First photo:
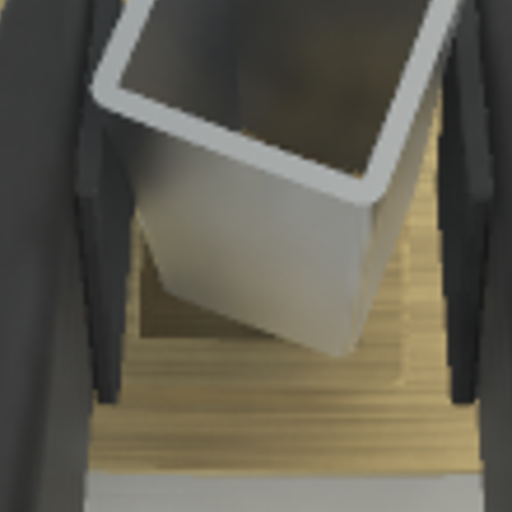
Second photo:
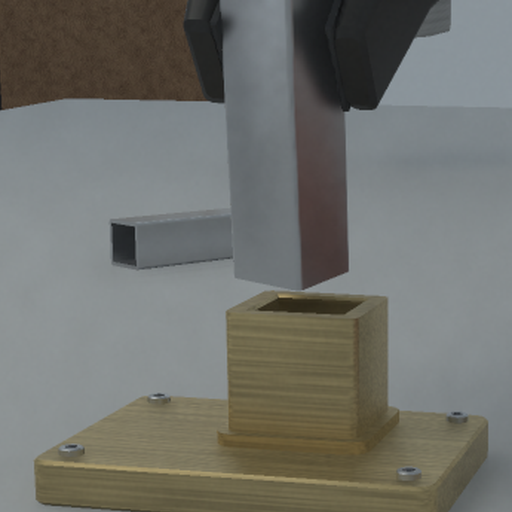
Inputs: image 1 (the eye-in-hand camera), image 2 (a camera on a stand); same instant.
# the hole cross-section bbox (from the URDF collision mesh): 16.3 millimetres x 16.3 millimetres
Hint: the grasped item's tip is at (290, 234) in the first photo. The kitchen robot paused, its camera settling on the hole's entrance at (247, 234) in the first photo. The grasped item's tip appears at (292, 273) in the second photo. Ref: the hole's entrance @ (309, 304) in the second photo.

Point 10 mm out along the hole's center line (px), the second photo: (308, 247)
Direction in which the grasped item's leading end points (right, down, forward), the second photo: [-0.01, 0.92, 0.39]
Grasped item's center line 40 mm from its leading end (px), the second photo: (283, 42)

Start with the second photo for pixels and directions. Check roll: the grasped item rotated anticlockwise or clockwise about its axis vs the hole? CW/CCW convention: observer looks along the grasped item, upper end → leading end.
Clockwise

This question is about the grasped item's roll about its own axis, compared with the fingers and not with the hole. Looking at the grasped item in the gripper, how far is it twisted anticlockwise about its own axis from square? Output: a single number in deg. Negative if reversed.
-21

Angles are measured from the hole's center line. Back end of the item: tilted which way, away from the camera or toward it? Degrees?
Toward the camera, 8°

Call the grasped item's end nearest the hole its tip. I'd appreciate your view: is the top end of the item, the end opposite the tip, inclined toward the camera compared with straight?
Yes
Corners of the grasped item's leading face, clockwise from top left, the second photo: (231, 277), (285, 257), (351, 270), (299, 291)
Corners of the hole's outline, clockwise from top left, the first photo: (142, 127), (354, 130), (355, 340), (139, 337)

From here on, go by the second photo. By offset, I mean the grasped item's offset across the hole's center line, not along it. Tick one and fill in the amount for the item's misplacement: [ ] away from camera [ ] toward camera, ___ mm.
Away from camera, 1.2 mm

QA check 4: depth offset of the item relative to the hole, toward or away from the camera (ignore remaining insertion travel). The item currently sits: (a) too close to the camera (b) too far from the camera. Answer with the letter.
b
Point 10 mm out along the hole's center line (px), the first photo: (246, 227)
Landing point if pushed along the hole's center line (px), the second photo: (292, 302)
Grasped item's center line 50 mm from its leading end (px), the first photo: (287, 55)

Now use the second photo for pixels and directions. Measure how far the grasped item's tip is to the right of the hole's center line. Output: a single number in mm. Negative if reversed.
-2.9
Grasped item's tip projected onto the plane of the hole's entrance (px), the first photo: (289, 238)

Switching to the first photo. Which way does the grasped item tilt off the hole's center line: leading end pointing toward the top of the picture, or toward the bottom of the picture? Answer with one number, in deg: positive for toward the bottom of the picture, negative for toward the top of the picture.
8

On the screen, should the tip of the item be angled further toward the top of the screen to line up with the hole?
Yes
